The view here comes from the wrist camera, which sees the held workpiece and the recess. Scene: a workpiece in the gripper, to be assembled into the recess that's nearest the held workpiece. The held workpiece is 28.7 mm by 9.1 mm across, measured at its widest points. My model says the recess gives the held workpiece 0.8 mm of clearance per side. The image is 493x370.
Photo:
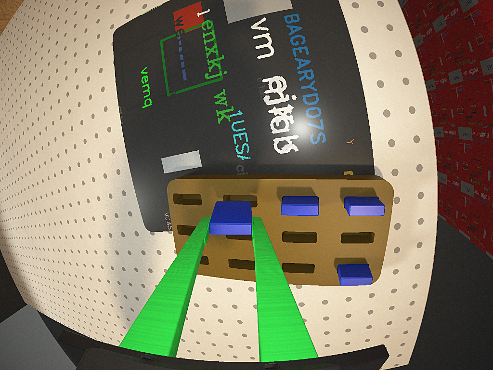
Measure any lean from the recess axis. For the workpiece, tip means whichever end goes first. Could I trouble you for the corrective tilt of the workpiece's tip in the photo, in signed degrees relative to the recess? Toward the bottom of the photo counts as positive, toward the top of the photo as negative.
+5°
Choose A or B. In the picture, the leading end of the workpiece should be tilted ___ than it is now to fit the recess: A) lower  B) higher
A
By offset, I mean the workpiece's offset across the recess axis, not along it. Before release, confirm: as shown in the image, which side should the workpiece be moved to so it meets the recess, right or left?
Right
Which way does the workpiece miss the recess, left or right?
left
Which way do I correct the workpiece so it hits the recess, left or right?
right
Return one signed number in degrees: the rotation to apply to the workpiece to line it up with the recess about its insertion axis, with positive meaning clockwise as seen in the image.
-3
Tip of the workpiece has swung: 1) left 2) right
1
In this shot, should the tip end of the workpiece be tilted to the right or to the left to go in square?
It should be tilted to the right.
